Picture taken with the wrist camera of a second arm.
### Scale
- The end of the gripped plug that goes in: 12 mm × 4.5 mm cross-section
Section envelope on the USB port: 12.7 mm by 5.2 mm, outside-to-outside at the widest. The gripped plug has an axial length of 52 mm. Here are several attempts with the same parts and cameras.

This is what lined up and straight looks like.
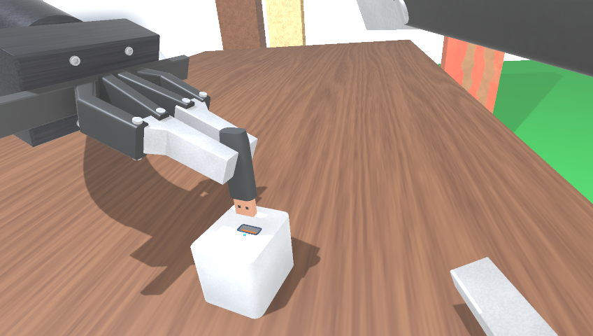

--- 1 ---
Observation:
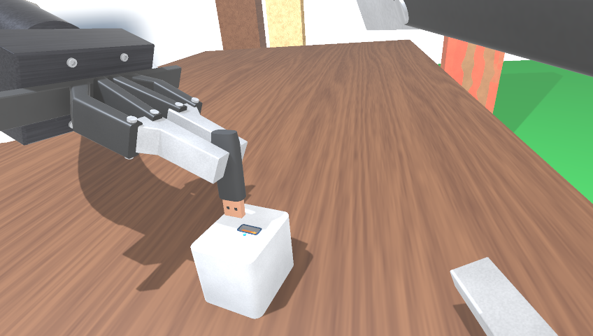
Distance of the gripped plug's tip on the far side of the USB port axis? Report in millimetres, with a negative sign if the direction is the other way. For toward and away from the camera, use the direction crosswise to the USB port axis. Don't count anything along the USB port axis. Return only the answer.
4.8

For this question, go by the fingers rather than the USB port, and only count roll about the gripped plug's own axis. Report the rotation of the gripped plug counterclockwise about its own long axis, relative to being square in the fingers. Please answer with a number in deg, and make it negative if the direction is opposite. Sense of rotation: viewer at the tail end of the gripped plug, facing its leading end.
0

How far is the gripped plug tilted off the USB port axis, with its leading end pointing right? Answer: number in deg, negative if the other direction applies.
-3

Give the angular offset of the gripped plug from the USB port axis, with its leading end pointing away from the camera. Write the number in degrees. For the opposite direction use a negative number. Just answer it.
-3
